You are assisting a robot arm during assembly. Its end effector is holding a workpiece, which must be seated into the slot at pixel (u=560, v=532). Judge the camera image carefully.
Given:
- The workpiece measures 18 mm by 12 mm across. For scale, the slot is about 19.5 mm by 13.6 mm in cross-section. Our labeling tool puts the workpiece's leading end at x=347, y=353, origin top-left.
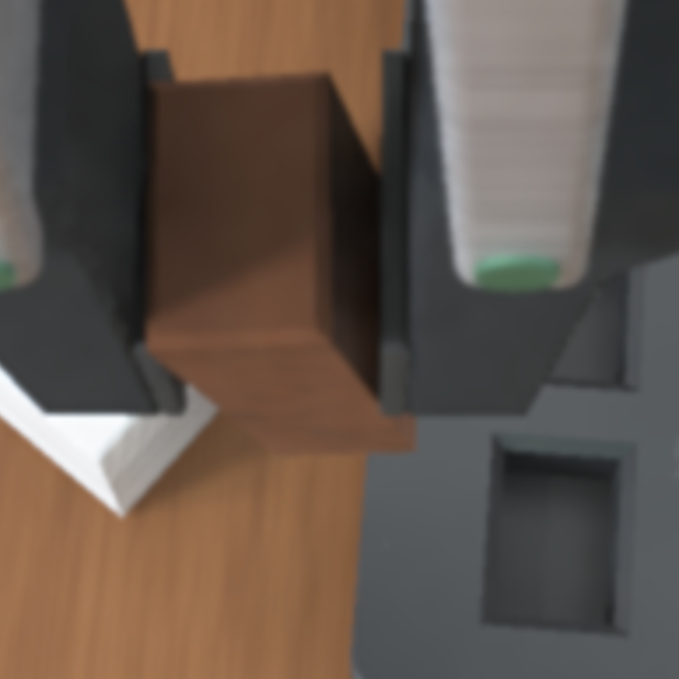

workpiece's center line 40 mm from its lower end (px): x=249, y=225
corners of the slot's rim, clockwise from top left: x=505, y=445, x=623, y=455, x=616, y=621, x=495, y=612
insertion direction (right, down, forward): [0.01, 0.28, 0.96]
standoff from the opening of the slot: 52 mm
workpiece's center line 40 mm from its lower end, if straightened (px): x=344, y=148
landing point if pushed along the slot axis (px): x=350, y=510

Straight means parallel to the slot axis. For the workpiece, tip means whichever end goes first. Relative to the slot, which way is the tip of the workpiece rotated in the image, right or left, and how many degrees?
Right, 7 degrees

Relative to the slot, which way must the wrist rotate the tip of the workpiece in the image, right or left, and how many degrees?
Left, 7 degrees

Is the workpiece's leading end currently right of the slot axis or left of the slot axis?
left

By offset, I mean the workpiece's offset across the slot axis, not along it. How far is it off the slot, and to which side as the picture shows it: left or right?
24 mm to the left

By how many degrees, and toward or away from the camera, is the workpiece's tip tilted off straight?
9 degrees, away from the camera.

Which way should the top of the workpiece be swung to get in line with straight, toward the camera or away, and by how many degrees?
Away from the camera, 9°

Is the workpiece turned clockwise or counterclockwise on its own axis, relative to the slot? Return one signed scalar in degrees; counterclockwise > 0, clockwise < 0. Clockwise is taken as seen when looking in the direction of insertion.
4

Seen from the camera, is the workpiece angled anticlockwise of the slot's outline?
Yes
